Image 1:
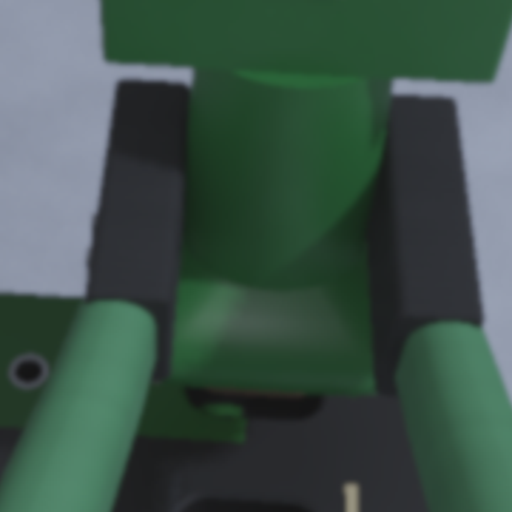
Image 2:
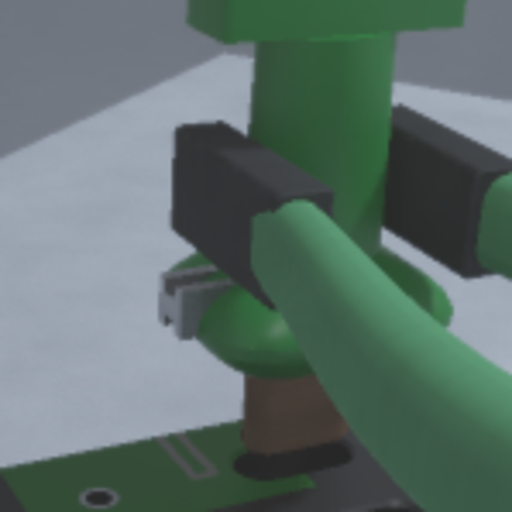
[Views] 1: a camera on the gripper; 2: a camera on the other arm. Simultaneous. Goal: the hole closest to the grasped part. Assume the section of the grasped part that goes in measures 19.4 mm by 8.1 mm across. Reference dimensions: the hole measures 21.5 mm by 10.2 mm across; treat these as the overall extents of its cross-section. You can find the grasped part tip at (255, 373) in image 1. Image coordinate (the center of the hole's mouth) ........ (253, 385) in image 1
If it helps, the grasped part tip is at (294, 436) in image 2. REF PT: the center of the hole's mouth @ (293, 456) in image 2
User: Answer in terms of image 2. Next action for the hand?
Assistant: It's lined up and straight, so guide it straight in.

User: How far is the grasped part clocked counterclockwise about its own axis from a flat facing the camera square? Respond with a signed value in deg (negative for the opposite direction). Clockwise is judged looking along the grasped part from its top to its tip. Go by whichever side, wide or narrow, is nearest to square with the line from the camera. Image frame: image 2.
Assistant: 32
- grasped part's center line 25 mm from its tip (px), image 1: (267, 276)
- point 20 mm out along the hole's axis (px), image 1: (262, 312)
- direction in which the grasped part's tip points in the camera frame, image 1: [-0.01, 0.63, 0.78]
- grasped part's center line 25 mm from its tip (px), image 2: (305, 299)
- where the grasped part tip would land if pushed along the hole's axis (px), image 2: (293, 456)
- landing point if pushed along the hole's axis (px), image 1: (254, 385)
